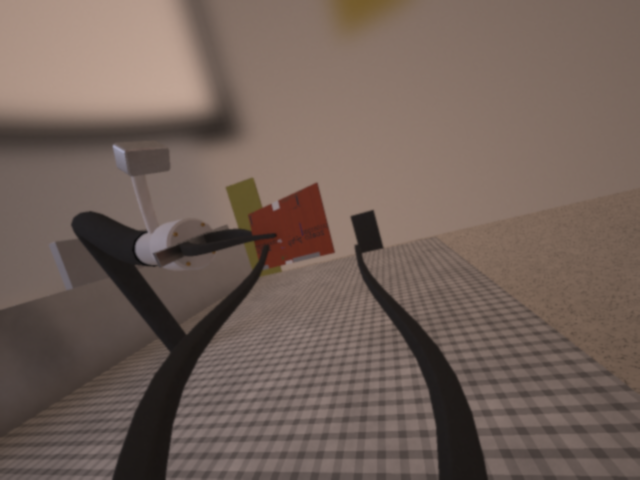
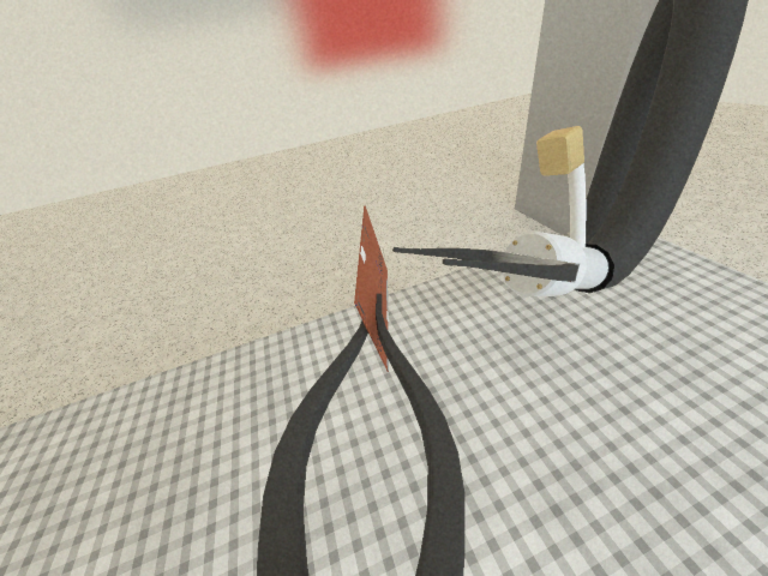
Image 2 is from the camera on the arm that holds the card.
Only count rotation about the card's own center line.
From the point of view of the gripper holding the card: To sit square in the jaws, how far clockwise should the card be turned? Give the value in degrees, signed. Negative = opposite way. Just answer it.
15
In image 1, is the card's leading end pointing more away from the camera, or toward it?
toward
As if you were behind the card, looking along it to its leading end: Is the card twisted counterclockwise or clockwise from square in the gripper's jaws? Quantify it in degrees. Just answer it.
15° counterclockwise
